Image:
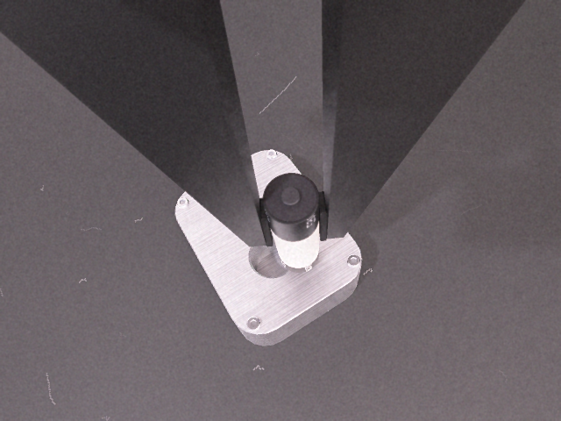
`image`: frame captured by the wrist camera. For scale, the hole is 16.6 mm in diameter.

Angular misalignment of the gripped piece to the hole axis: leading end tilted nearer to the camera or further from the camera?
further
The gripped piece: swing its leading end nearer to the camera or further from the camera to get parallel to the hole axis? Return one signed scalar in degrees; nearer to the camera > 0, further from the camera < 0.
7
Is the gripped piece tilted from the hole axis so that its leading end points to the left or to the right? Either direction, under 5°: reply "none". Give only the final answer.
none
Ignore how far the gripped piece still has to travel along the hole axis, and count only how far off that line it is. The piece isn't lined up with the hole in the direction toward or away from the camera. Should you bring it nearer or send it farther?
Farther
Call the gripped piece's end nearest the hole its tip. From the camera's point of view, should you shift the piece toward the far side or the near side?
The far side
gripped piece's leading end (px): (299, 253)
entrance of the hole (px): (272, 255)
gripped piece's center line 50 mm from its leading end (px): (290, 197)
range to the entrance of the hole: 15.4 cm
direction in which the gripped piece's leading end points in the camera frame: [0.08, 0.37, 0.93]
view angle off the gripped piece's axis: 16°
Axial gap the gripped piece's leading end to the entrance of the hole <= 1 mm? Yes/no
yes
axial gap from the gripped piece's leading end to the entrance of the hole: 1 mm
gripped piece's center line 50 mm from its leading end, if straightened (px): (290, 176)
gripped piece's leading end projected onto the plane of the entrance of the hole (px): (299, 254)
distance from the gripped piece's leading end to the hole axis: 10 mm
